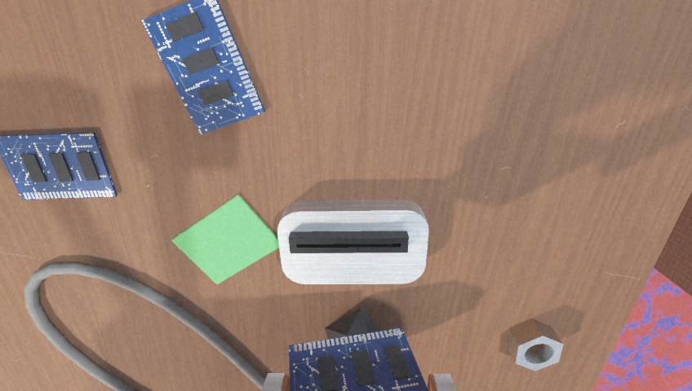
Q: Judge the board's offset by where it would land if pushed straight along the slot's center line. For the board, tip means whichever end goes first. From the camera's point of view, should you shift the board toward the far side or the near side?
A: The near side
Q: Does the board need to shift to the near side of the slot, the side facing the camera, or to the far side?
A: near
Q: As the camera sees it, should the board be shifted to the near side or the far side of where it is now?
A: the near side
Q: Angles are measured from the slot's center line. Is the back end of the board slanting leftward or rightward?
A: It slants rightward.
